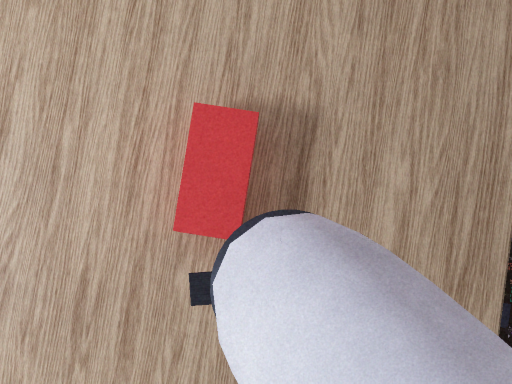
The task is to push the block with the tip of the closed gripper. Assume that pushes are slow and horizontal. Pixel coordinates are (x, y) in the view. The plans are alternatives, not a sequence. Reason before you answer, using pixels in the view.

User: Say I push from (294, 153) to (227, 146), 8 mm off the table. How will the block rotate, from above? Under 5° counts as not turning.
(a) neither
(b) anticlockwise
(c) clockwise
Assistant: Center of mass: (217, 173)
Looking along the push, its line passes 25 mm right of the center of mass.
Pushing on the right turns it counterclockwise.
Answer: b

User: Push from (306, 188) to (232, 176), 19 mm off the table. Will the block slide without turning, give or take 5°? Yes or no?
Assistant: Center of mass: (217, 173)
The line of the push goes through the center of mass.
That leaves almost no lever to turn it.
Answer: Yes

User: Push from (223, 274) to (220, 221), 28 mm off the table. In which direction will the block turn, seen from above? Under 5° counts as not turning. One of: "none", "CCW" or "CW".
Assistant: Center of mass: (217, 173)
The line of the push goes through the center of mass.
That leaves almost no lever to turn it.
Answer: none
